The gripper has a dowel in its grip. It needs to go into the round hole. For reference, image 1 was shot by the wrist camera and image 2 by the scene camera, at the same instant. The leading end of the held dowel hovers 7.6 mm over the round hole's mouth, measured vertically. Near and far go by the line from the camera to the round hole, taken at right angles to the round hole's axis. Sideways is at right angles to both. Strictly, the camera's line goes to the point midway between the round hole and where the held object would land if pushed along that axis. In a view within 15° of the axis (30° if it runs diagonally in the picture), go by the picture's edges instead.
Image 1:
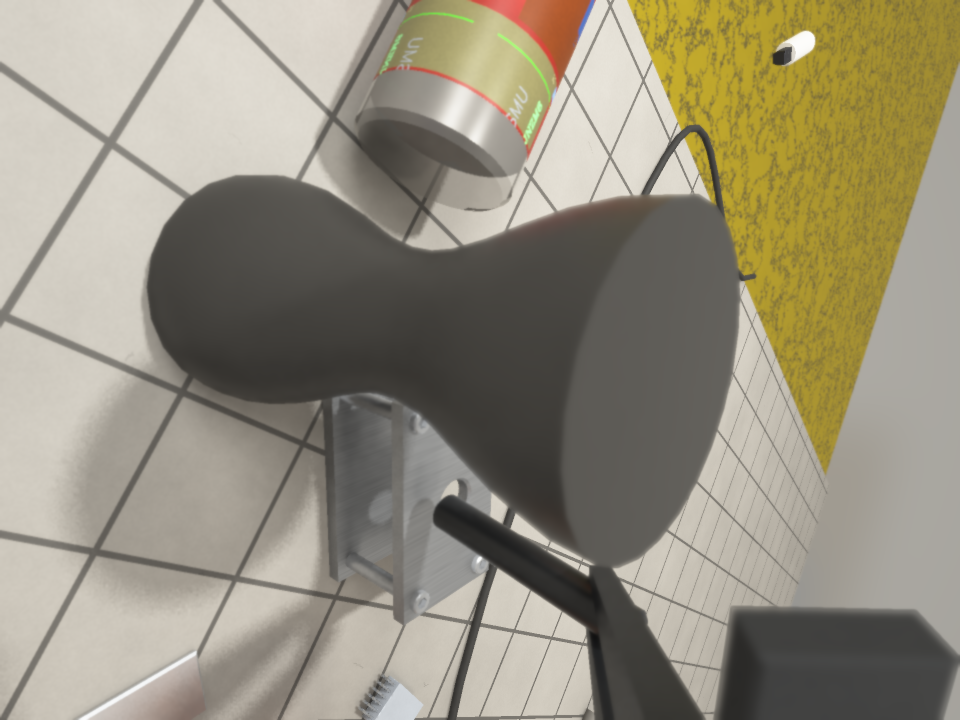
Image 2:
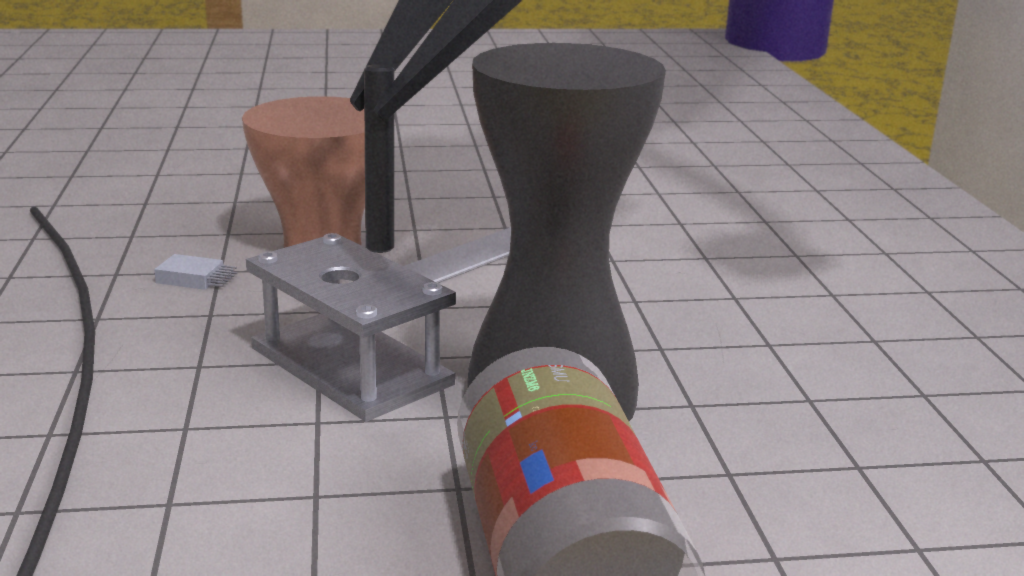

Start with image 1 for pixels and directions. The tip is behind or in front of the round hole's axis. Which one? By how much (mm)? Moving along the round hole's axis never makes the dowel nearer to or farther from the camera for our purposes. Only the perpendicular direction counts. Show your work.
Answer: Image 1: tip at [443, 509], round hole at [455, 500]
Image 2: tip at [380, 249], round hole at [340, 275]
Let g be the gap along the axis, d the offset away from image 1's camera, and s the offset downward in image 1
s ≈ 3.6 mm
In image 1 it looks -1.9 mm out along the axis: 0.81 g + 0.59 d - 0.01 s = -1.9
In image 2 it looks 13.6 mm across the axis (right is positive): -1.0 d + 0.03 s = 13.6
Solving: g = 7.5 mm, d = -13.5 mm
Answer: 13.5 mm in front

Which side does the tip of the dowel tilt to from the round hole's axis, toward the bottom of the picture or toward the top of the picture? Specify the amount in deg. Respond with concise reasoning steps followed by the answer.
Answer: Tip at [443, 509]
30 mm back along its center line: [526, 562]
If it were straight, that would be at [532, 551]
The difference has a component of 12.2 px toward the bottom of the picture
At about 4.21 px/mm, that's 12.2 / 4.21 = 2.9 mm
Its rear end leans asin(2.9 / 30) = 6° that way, so its tip points toward the top of the picture
Answer: 6 degrees up
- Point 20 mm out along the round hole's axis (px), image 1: [508, 524]
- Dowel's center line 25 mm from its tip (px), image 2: [379, 177]
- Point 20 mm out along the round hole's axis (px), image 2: [338, 219]
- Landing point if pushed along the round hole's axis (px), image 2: [380, 269]
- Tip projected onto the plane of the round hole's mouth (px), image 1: [424, 500]

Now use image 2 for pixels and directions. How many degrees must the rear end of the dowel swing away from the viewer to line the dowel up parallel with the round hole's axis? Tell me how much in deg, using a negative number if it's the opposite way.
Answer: -6

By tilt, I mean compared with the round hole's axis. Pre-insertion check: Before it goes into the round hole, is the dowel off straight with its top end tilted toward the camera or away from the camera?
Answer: Its top end is tilted 6° away from the camera.
